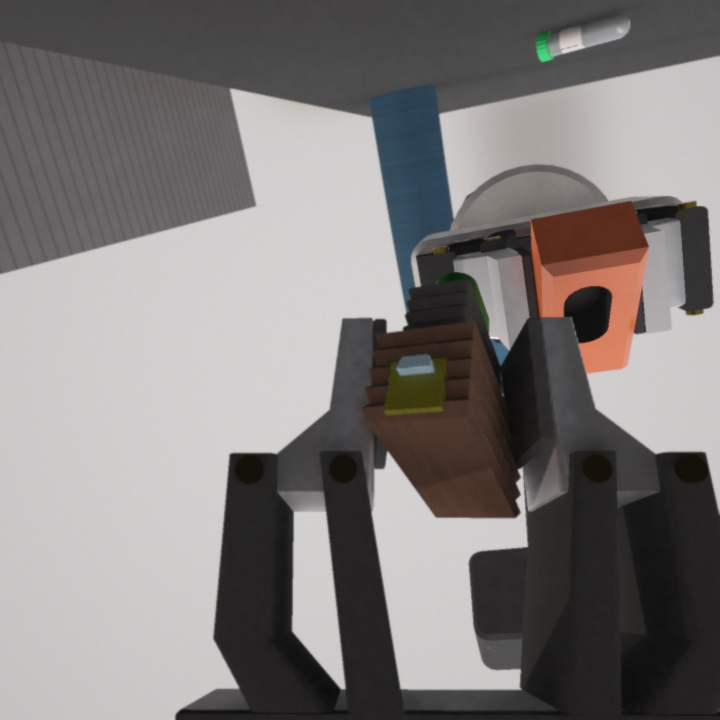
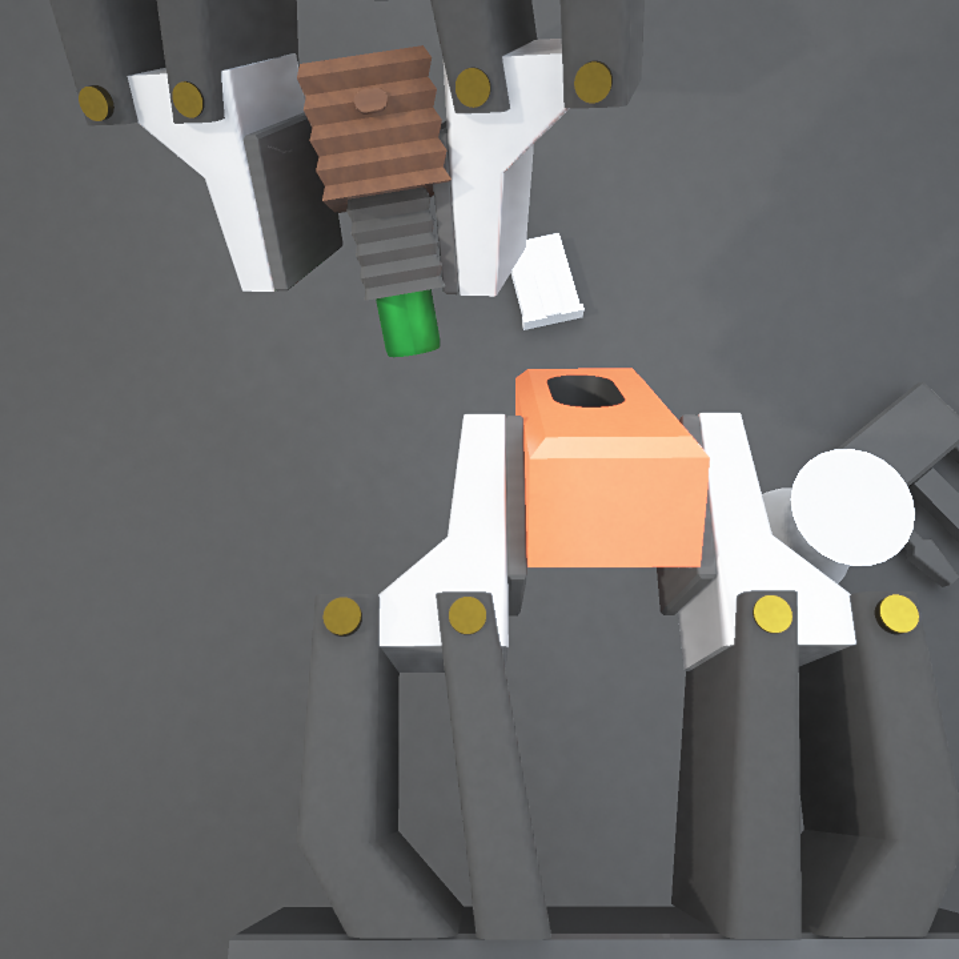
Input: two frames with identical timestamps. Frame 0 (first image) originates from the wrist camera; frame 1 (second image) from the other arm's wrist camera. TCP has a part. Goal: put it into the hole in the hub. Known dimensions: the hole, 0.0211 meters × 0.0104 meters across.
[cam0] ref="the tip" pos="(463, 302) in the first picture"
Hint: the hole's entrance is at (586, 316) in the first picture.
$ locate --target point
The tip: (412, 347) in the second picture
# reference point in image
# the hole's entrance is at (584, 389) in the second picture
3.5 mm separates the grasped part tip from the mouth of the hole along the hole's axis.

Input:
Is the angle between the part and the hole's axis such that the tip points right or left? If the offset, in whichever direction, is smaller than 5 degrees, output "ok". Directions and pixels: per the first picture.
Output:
Right
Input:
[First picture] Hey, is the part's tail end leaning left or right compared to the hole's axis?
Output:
Left
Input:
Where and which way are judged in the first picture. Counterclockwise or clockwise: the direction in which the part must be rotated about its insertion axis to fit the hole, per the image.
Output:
clockwise
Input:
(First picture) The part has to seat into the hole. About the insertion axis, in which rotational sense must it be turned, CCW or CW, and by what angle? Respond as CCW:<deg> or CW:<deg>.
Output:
CW:8
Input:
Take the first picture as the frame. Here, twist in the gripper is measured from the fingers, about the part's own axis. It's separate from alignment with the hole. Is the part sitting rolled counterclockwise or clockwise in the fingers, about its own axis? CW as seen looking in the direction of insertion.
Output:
Counterclockwise
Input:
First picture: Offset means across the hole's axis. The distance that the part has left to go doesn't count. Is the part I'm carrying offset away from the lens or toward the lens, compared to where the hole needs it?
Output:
It's offset toward the lens.
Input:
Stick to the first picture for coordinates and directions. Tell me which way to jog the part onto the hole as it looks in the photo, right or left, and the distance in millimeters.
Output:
Right, 25 millimeters
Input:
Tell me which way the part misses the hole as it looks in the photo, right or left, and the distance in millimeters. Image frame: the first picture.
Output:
Left, 25 millimeters
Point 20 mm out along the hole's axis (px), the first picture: (607, 389)
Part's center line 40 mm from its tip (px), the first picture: (449, 472)
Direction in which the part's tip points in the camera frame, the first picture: [0.16, -0.81, 0.57]
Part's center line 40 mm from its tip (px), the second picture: (364, 87)
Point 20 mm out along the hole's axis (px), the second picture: (589, 250)
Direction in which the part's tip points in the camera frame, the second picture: [0.16, 0.94, 0.29]
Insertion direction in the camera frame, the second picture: [0.01, 0.94, 0.33]
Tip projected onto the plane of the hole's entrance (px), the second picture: (413, 368)
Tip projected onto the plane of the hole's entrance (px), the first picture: (461, 289)
